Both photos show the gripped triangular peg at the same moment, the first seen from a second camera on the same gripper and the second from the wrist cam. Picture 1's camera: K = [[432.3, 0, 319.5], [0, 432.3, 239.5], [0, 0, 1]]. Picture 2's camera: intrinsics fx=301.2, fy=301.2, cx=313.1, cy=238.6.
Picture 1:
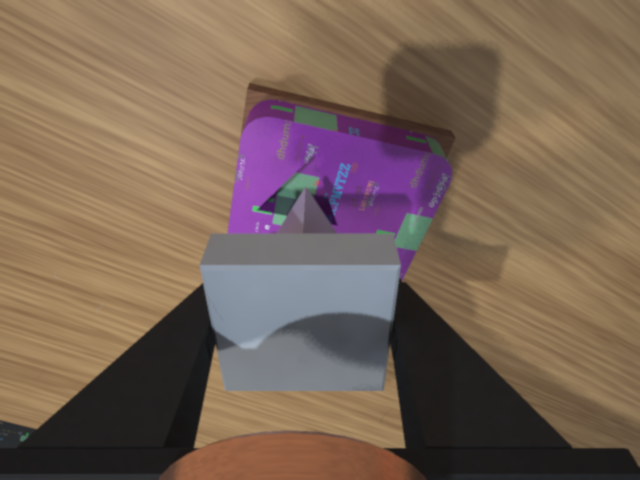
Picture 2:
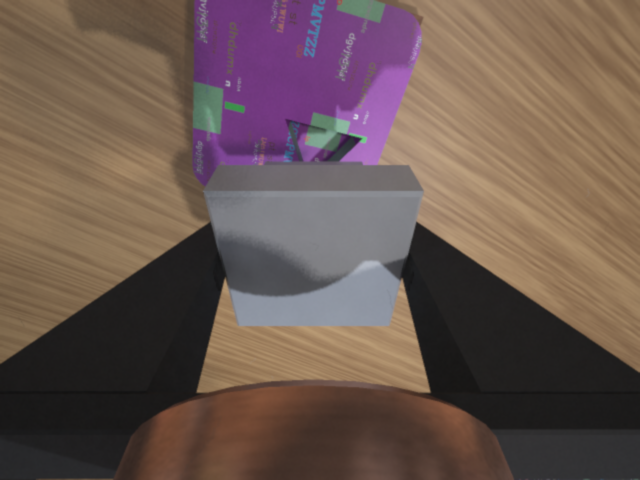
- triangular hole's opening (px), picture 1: (302, 198)
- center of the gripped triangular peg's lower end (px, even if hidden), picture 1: (306, 236)
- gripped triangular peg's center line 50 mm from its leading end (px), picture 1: (302, 331)
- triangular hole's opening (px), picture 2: (319, 151)
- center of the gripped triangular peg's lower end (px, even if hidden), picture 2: (313, 185)
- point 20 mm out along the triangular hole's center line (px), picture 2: (319, 165)
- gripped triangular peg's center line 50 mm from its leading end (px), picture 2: (313, 267)
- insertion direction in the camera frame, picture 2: [0.00, -0.57, 0.82]
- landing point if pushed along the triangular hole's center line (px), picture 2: (313, 158)
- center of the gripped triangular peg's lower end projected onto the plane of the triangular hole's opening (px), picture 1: (308, 191)

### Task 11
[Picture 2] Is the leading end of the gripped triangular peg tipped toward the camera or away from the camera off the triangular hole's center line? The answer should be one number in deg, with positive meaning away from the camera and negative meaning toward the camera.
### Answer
-4

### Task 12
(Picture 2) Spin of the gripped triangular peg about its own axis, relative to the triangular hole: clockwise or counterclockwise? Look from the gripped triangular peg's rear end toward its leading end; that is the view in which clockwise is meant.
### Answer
counterclockwise

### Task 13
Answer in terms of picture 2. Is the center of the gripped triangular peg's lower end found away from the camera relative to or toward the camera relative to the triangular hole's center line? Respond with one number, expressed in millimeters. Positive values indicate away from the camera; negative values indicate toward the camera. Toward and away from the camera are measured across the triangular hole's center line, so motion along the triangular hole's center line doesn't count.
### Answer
+3.7

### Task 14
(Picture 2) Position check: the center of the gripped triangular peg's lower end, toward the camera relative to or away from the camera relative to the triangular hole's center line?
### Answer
away

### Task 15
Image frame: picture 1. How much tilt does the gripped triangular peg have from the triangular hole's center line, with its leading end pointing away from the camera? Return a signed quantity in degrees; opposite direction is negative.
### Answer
+3
